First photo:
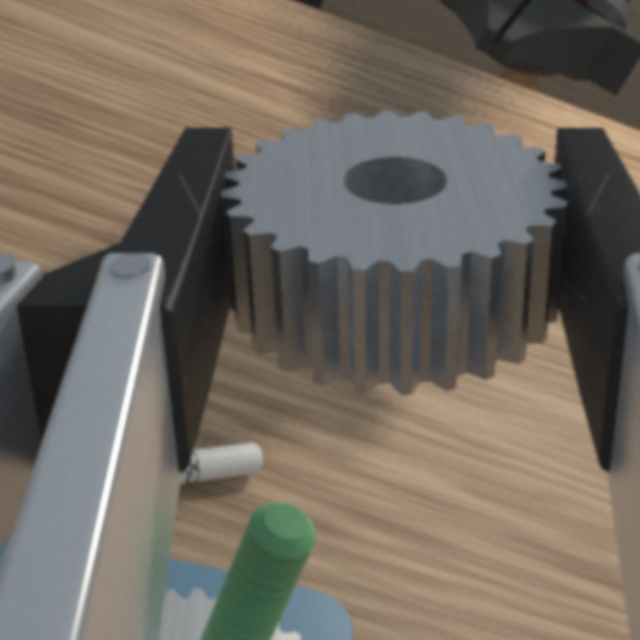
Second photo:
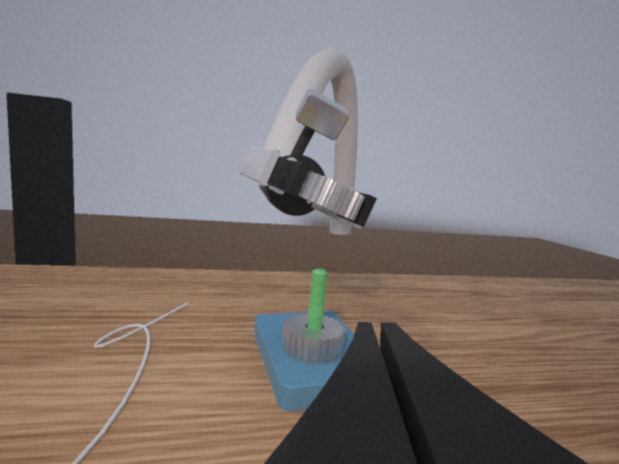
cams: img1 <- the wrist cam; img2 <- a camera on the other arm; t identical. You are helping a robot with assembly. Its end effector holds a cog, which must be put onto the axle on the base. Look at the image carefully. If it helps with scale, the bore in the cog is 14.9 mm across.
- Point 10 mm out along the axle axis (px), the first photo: [305, 477]
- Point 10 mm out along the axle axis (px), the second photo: [321, 257]
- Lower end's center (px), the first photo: [395, 291]
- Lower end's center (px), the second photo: [324, 207]
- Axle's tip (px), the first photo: [286, 520]
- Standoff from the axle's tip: 48.5 mm
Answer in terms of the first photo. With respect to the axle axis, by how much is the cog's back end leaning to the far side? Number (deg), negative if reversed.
-5
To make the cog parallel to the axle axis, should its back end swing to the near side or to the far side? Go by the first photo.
Far side
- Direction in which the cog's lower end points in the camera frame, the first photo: [0.00, 0.90, 0.45]
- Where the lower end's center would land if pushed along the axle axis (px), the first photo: [294, 521]
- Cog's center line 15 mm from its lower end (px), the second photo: [332, 188]
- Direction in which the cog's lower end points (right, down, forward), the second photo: [-0.41, 0.91, 0.05]
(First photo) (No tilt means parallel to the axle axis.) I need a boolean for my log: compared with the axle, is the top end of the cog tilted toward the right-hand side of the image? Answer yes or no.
no
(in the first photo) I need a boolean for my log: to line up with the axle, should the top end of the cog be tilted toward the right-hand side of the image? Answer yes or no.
yes
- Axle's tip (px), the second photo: [319, 270]
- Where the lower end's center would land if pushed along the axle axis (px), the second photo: [318, 270]
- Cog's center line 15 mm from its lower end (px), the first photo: [395, 203]
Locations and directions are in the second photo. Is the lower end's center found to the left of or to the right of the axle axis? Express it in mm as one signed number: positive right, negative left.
-1.2
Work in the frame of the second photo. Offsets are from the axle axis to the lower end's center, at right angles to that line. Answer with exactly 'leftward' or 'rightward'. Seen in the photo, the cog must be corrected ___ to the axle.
rightward
